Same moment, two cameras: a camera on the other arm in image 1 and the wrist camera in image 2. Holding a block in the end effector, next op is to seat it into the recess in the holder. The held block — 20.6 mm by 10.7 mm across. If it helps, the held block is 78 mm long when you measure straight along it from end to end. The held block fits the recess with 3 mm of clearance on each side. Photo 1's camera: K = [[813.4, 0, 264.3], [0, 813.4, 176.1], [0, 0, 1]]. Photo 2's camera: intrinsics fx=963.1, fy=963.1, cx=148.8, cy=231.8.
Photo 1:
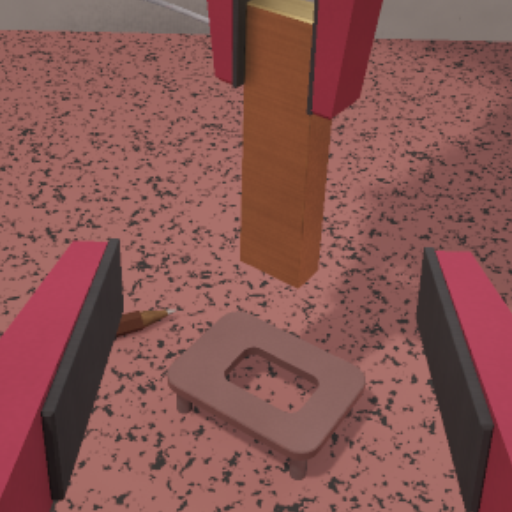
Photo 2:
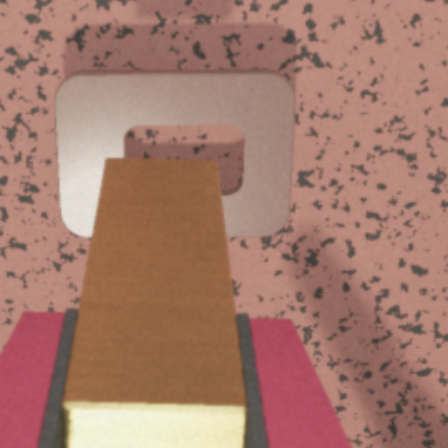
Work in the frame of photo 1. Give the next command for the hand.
Move the block 9.7 mm nearer to the camera. Then guide it straight in.
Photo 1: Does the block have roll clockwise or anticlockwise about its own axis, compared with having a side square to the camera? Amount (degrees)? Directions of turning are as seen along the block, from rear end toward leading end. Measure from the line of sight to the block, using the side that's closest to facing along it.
33° clockwise
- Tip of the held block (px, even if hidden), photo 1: (278, 266)
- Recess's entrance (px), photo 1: (271, 378)
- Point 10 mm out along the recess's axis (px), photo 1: (272, 354)
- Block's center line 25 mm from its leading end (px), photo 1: (282, 194)
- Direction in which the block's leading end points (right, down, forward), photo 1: [-0.04, 0.84, 0.54]
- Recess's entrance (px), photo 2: (183, 160)
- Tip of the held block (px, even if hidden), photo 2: (160, 184)
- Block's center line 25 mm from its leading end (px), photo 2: (159, 242)
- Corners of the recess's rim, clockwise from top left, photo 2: (123, 125), (244, 124), (242, 195), (124, 195)
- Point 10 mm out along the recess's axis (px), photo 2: (184, 177)
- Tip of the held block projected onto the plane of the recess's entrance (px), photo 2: (162, 124)
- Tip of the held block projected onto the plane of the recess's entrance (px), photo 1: (273, 355)
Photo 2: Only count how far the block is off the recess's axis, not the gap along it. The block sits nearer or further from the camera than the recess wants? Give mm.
Nearer, 8.5 mm.
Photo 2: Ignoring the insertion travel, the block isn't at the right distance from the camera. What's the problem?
It's too close to the camera.
